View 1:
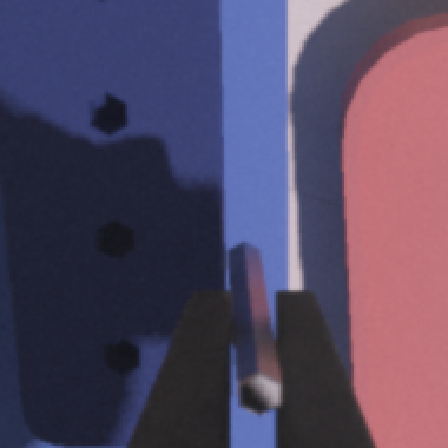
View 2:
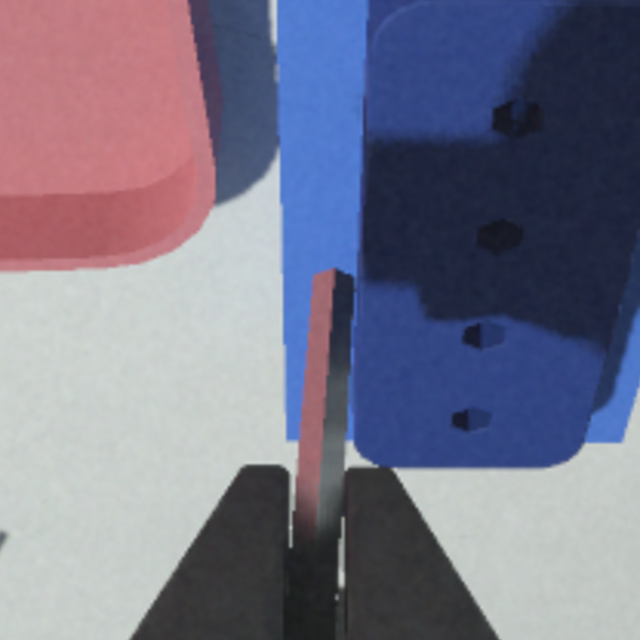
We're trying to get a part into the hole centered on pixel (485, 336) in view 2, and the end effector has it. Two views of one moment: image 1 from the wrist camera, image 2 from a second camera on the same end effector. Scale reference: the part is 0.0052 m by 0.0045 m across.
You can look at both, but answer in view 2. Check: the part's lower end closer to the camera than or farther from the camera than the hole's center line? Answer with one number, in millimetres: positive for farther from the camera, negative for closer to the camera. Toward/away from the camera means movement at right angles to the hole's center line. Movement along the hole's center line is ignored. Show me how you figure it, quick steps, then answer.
View 2: leading end at [334, 281], hole at [485, 336]
View 1: leading end at [243, 258], hole at [107, 114]
Let g be the gap along the axis, d the offset away from view 2's camera, and s the offset to the right in view 2
s ≈ -17.0 mm
In view 2 it looks -7.4 mm out along the axis: 0.8 g + 0.6 d + 0.04 s = -7.4
In view 1 it looks 6.5 mm out along the axis: 0.24 g - 0.75 d + 0.62 s = 6.5
Solving: g = 7.0 mm, d = -20.5 mm
=> -20.5

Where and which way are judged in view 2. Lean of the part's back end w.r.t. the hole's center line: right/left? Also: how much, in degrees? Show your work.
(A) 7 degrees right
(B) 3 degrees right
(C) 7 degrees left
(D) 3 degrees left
Leading end at [334, 281]
30 mm back along its center line: [316, 534]
If it were straight, that would be at [335, 534]
The difference has a component of 18.6 px left
At about 10.84 px/mm, that's 18.6 / 10.84 = 1.7 mm
Its back end leans asin(1.7 / 30) = 3° that way, so its leading end points right
=> D
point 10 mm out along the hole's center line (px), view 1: [97, 129]
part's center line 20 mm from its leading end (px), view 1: [249, 307]
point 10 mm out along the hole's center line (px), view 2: [492, 405]
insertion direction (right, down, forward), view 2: [0.00, -0.68, 0.73]
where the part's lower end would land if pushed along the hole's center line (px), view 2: [334, 233]
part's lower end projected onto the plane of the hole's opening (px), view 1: [244, 243]

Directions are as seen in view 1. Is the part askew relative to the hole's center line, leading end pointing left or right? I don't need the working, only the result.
left

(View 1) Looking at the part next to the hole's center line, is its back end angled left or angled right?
right
